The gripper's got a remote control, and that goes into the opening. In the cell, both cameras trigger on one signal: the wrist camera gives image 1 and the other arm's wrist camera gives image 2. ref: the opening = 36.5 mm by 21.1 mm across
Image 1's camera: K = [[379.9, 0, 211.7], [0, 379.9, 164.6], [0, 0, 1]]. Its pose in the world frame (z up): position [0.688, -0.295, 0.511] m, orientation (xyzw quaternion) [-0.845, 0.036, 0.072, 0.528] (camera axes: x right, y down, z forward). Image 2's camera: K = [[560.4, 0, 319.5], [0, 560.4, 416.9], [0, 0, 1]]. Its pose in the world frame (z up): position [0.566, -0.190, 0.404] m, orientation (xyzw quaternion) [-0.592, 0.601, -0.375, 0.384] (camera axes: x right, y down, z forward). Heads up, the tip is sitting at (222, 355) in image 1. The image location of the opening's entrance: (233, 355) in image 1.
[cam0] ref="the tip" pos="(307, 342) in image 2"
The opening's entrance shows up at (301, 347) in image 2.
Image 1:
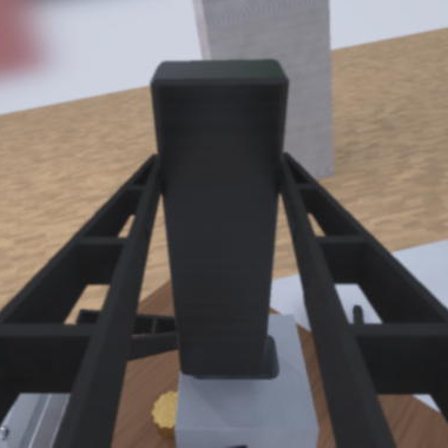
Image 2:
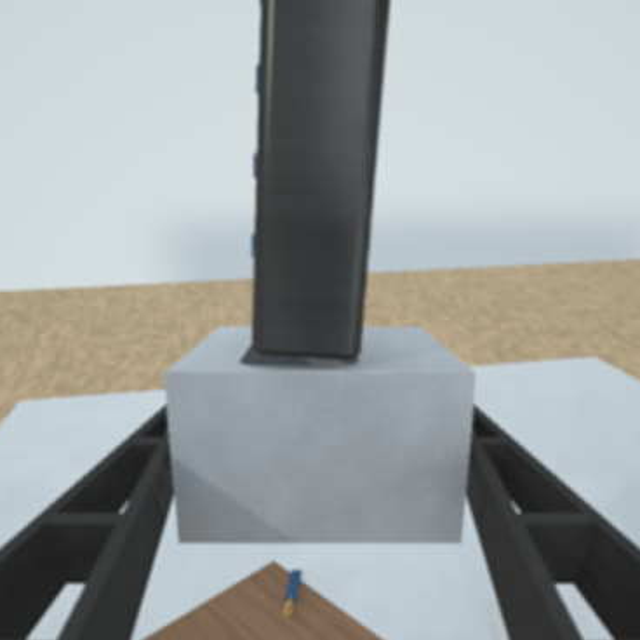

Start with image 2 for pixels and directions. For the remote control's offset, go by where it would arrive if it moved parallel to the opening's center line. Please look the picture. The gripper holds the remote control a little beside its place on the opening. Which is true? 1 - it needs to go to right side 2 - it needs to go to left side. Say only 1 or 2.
2

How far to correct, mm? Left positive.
1 mm

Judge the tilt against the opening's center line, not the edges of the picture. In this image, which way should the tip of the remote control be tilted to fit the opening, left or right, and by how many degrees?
Right, 4 degrees

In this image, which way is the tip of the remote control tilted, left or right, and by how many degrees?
Left, 4 degrees

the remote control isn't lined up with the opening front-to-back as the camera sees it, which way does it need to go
back, away from the camera

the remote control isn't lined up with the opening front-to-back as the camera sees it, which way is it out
forward, toward the camera
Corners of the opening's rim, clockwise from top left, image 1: (192, 334), (274, 334), (281, 379), (188, 379)
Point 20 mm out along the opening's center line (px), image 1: (234, 322)
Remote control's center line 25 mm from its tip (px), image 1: (221, 315)
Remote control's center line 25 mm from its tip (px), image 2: (315, 202)
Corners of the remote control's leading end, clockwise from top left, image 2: (272, 328), (345, 332), (353, 361), (256, 355)
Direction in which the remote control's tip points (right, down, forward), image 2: [-0.06, 0.95, 0.29]
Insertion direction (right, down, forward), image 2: [0.00, 0.96, 0.29]
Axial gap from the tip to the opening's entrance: 2 mm
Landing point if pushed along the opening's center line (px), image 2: (307, 351)
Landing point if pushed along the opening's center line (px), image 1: (222, 358)

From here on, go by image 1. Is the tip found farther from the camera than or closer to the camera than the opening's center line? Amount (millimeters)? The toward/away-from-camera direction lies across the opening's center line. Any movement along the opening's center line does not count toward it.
1 mm closer

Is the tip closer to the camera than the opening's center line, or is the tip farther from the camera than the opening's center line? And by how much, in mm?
1 mm closer
